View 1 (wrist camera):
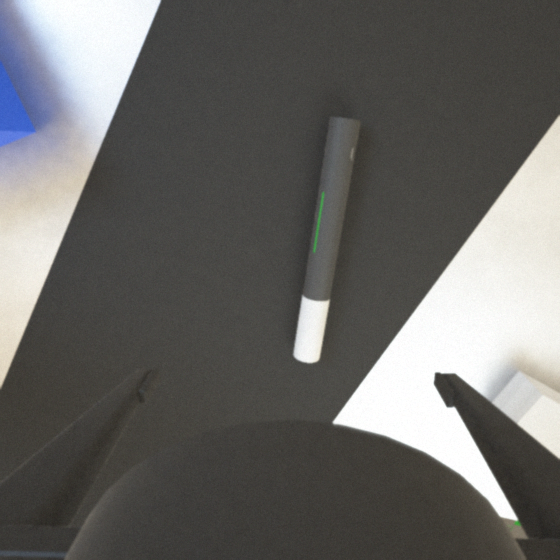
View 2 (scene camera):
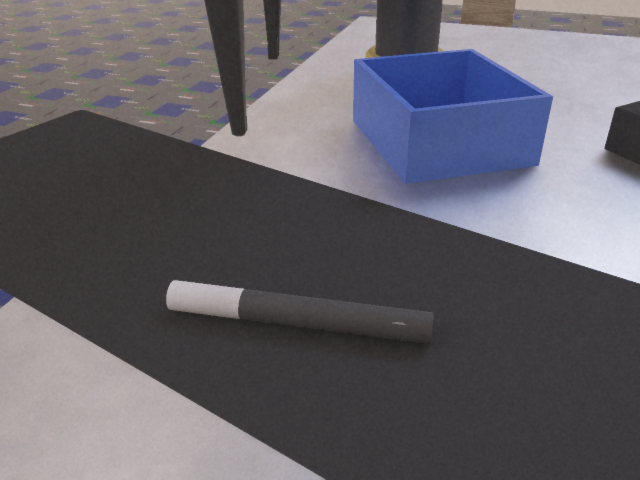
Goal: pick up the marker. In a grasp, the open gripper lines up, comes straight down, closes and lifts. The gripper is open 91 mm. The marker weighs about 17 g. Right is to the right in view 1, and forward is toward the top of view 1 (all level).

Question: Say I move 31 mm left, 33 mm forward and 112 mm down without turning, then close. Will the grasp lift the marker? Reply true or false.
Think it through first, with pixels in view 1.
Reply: Open fingertips: (160, 219) and (321, 219)
Their height above the table: 10 mm
Way in: a finger hits the marker at (329, 223).
Answer: false

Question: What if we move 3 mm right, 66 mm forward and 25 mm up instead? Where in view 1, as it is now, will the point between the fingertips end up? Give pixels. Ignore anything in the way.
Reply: (312, 179)

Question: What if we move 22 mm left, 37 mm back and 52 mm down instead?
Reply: (248, 385)

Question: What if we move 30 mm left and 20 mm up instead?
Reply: (190, 410)

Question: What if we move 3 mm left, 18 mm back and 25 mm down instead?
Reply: (286, 382)
